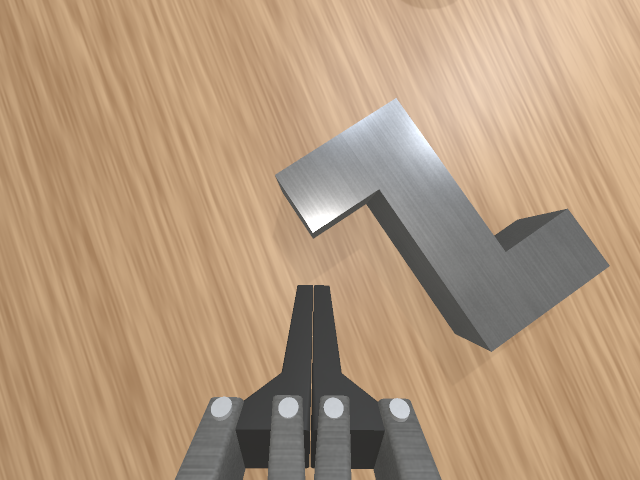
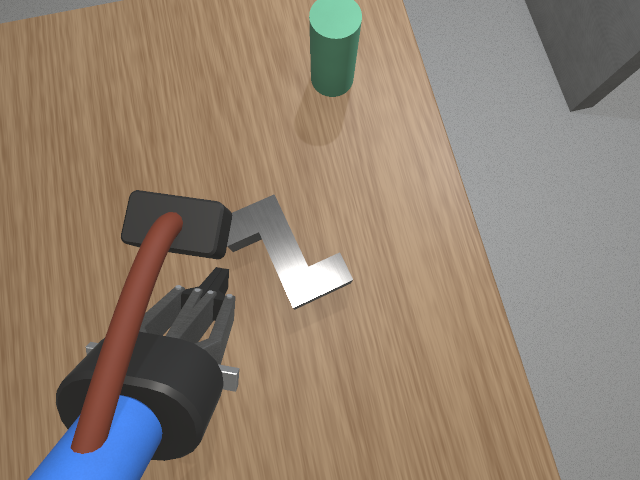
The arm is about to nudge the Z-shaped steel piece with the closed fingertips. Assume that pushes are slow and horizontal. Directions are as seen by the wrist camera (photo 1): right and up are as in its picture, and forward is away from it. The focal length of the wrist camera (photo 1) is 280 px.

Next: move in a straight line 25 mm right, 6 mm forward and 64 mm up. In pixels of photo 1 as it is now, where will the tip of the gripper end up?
(373, 145)

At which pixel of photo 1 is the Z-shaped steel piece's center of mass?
(427, 225)

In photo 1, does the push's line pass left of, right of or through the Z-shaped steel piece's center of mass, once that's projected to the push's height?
Left of it

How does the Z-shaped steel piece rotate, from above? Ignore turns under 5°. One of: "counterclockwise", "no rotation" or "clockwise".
clockwise
